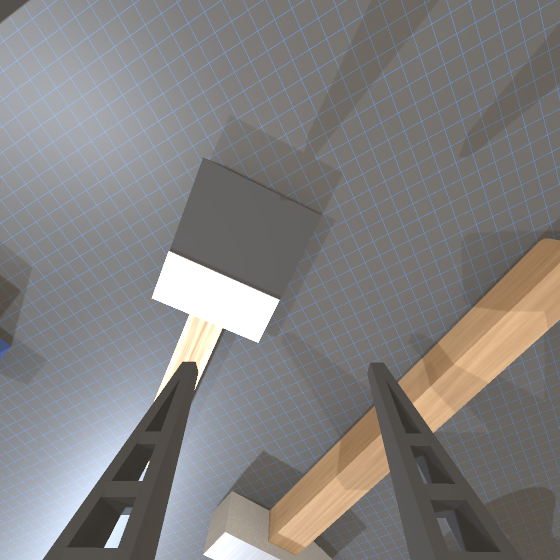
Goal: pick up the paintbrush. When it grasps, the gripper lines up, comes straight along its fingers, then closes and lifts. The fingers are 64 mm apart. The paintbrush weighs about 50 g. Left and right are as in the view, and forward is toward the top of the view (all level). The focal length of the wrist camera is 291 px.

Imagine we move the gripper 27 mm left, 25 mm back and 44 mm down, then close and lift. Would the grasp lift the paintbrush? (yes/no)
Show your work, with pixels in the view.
Open fingertips: [173, 359] and [291, 359]
Their height above the table: 9 mm
Way in: a finger hits the paintbrush at [166, 369].
Answer: no

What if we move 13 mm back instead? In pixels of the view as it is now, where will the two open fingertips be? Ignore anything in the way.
[198, 395] and [364, 396]

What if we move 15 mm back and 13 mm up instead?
[190, 426] and [375, 428]

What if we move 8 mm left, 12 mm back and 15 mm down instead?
[191, 370] and [338, 371]
